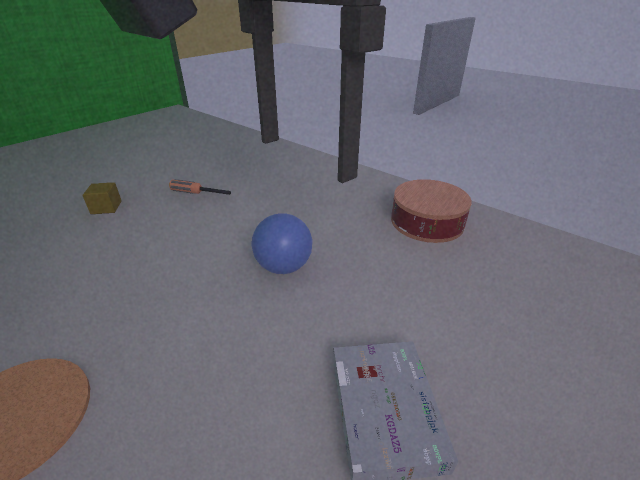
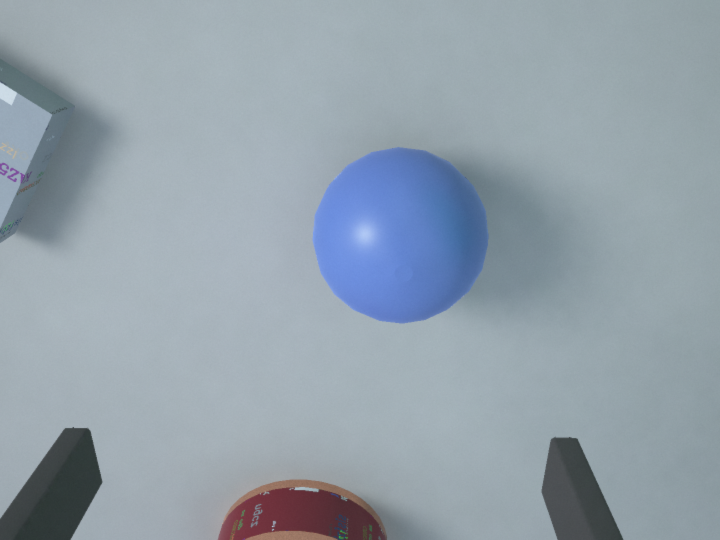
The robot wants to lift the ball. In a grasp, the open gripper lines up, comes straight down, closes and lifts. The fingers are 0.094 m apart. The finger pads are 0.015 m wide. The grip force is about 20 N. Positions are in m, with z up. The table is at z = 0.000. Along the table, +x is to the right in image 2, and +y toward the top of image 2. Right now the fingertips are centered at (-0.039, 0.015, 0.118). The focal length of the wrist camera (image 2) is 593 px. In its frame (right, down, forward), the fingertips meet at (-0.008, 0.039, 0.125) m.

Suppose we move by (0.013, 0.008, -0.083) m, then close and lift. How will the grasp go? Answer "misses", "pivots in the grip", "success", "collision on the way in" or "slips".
success

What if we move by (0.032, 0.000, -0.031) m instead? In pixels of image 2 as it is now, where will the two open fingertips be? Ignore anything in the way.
(272, 371) and (639, 377)

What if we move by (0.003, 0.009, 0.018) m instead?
(67, 482) and (595, 493)

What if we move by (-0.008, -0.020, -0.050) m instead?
(156, 385) and (466, 391)
